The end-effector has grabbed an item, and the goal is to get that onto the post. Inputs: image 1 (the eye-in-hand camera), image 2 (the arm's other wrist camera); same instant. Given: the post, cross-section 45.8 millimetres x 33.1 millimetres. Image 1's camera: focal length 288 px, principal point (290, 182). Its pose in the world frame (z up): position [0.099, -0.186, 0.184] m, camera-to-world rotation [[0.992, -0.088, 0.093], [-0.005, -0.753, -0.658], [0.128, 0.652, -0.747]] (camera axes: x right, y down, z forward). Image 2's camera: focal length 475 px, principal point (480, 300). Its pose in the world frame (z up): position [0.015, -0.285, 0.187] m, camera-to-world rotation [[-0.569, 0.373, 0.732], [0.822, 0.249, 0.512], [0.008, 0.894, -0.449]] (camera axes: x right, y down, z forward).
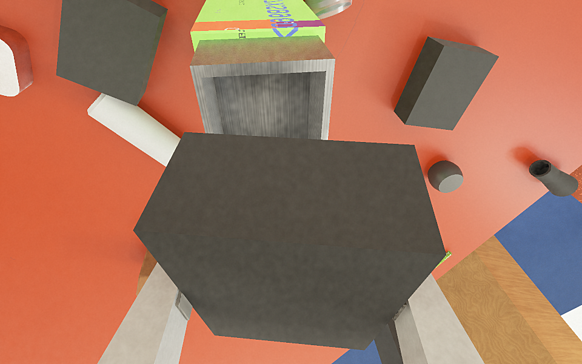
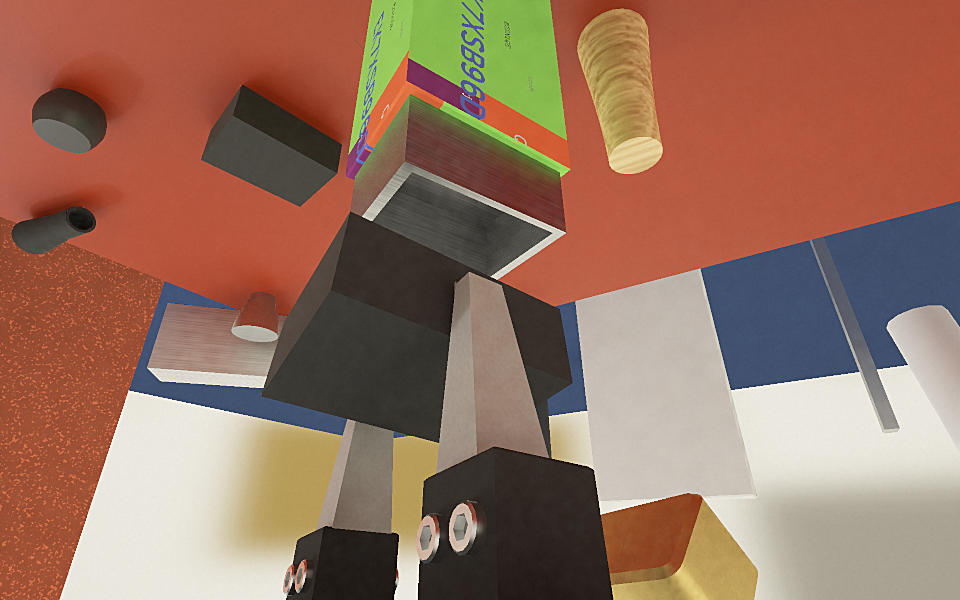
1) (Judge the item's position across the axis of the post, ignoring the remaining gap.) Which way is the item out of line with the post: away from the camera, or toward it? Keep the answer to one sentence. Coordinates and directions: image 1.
It is out of line away from the camera.
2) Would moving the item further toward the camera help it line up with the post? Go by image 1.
Yes
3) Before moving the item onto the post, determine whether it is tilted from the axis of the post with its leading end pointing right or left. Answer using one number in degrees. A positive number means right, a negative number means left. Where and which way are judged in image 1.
13
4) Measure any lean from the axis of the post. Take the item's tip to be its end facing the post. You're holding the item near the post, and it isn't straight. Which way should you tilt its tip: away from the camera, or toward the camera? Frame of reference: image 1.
away
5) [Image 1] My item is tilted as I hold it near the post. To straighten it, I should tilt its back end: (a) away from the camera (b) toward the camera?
b
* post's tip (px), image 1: (269, 146)
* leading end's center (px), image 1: (295, 221)
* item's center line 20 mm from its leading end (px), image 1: (287, 309)
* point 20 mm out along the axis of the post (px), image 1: (275, 195)
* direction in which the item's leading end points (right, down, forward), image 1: [0.09, -0.75, 0.66]
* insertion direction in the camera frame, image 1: [-0.13, -0.65, 0.75]
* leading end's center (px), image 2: (421, 314)
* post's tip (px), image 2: (456, 234)
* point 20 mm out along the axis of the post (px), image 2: (454, 304)
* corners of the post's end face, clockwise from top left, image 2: (404, 161), (566, 232), (490, 284), (346, 236)
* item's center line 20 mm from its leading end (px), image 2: (415, 389)
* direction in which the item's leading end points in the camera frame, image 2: [-0.02, -0.75, 0.66]
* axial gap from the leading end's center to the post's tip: 22.6 mm
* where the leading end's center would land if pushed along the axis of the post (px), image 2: (425, 234)
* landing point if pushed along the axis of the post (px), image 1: (284, 164)
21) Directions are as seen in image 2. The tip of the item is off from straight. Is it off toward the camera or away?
away
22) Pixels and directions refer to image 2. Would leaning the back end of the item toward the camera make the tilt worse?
Yes
